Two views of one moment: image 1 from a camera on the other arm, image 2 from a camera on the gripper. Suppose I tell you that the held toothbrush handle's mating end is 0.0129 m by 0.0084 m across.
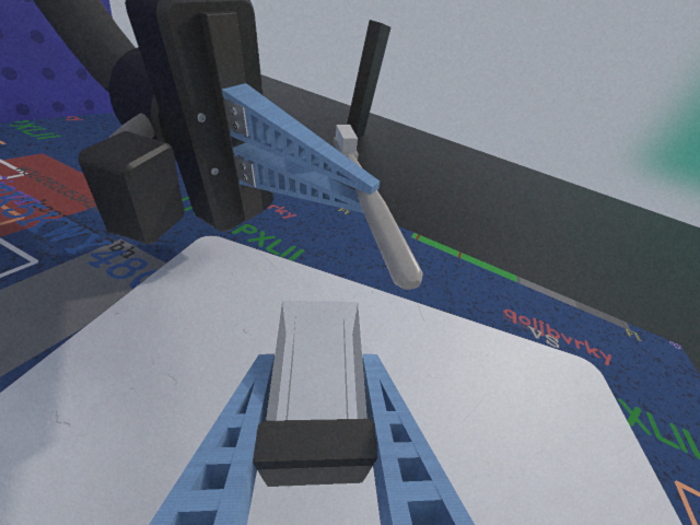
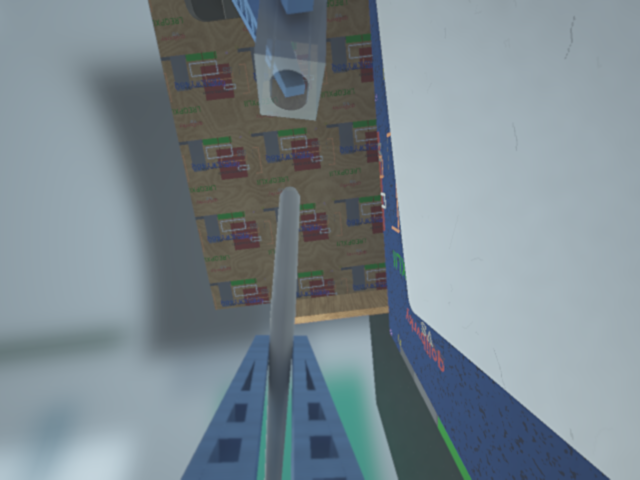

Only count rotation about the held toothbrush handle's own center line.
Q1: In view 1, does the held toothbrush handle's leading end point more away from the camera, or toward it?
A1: Toward
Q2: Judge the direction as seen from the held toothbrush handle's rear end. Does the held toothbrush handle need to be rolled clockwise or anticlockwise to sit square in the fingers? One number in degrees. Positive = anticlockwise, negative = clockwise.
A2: 0
